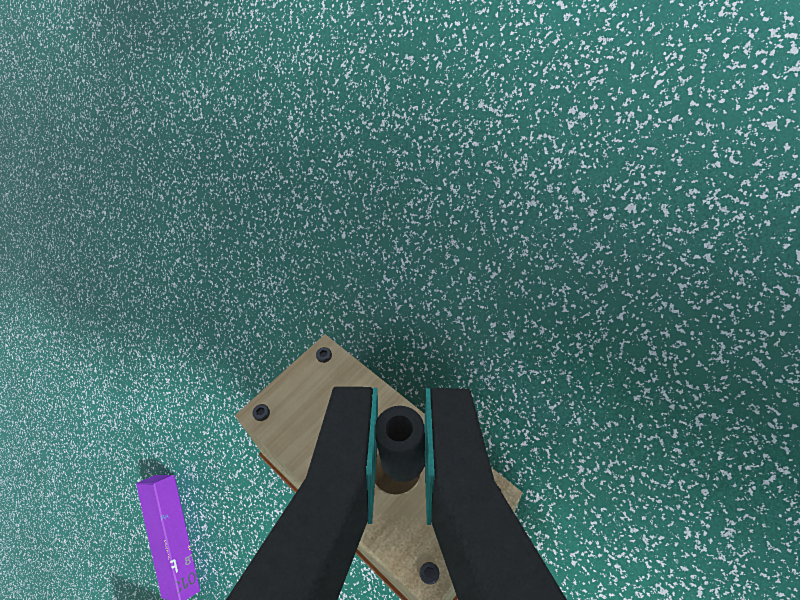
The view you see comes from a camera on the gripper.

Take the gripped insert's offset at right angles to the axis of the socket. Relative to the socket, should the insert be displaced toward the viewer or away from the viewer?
Away from the viewer

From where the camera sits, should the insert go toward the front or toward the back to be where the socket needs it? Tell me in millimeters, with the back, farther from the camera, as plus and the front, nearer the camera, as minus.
+5.3 mm

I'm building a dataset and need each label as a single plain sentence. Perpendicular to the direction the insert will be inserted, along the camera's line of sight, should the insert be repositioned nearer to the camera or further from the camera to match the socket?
It should be repositioned further from the camera.

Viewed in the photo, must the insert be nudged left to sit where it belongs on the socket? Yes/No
Yes

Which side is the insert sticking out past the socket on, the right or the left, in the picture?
right

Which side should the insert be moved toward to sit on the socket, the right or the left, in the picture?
left
